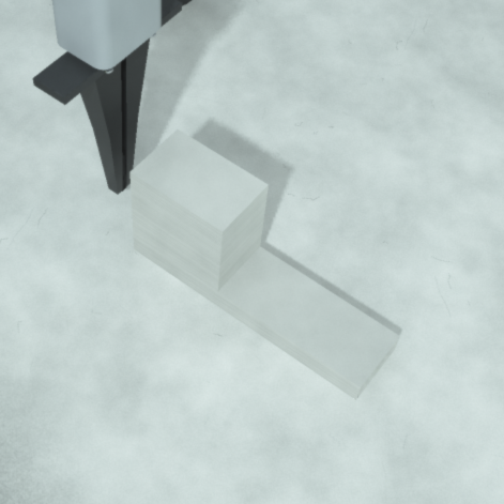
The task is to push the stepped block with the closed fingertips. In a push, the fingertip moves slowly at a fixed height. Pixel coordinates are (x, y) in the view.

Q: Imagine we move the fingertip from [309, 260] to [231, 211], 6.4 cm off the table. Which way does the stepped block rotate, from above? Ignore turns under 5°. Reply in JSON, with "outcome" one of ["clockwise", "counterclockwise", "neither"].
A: {"outcome": "neither"}
